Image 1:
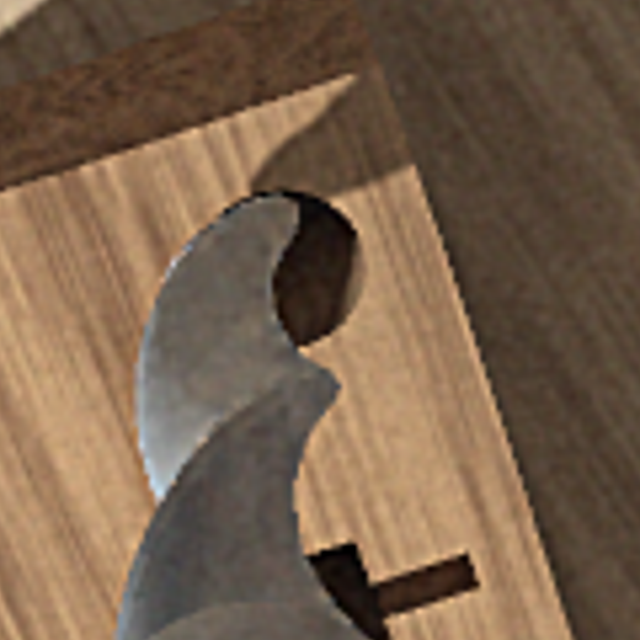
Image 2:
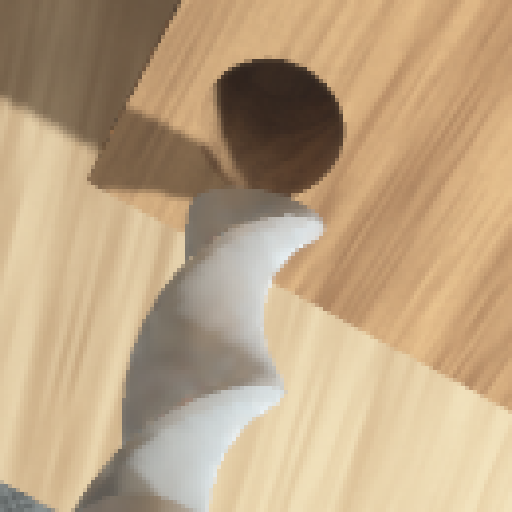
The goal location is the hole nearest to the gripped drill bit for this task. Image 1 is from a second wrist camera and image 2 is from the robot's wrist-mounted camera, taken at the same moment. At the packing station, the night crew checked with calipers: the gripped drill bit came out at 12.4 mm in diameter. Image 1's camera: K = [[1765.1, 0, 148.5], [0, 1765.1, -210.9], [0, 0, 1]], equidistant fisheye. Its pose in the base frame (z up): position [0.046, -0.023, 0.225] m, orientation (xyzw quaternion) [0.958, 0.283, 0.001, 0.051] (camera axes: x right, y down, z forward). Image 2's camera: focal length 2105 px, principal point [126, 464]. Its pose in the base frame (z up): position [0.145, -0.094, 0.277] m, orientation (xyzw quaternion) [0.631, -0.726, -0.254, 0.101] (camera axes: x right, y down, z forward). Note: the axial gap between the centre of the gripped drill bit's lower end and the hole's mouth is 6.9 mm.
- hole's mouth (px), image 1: [280, 271]
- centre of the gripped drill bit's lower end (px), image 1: [230, 253]
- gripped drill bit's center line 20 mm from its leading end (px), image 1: [236, 362]
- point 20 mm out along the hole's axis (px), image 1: [293, 377]
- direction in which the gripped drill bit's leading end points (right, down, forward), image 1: [0.03, -0.09, 1.00]
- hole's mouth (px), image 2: [270, 129]
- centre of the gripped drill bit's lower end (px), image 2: [256, 217]
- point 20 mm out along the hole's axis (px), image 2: [242, 215]
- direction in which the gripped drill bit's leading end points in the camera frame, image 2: [0.18, -0.50, 0.85]
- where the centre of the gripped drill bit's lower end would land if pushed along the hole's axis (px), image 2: [265, 188]
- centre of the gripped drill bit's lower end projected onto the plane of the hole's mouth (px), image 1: [228, 221]
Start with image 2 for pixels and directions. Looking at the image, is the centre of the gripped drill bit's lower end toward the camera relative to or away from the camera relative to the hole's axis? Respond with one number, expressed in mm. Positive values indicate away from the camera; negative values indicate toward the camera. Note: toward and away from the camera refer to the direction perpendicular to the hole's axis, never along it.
+5.7
